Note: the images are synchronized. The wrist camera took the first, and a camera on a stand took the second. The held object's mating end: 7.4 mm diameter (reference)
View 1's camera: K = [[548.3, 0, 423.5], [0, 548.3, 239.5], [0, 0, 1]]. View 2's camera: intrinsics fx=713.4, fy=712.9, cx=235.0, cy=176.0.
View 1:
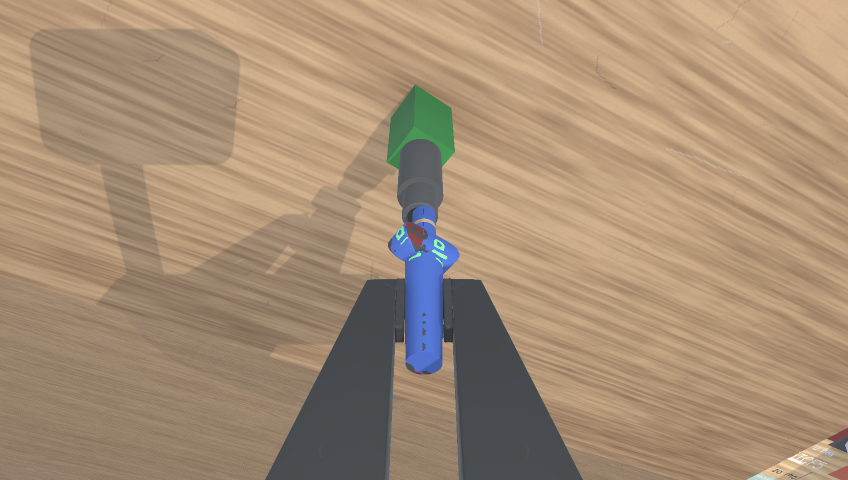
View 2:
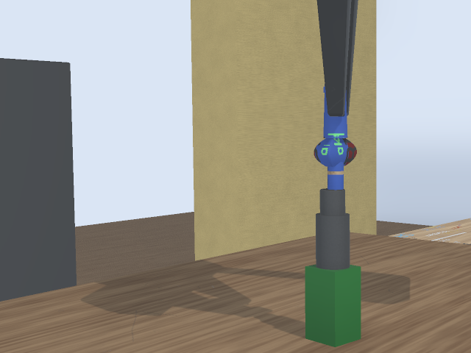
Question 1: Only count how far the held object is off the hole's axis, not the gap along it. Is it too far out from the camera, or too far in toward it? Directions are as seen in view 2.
Too far in toward the camera, 1.4 mm.
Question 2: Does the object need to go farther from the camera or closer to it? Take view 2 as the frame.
Farther from the camera, by 1.4 mm.
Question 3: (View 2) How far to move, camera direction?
1.4 mm away from the camera.
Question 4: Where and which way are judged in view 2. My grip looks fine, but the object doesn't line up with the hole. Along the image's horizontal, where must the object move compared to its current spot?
To the left of it.
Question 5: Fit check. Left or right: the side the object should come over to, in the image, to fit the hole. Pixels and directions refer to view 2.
Left
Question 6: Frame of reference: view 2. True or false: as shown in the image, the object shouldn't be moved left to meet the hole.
False
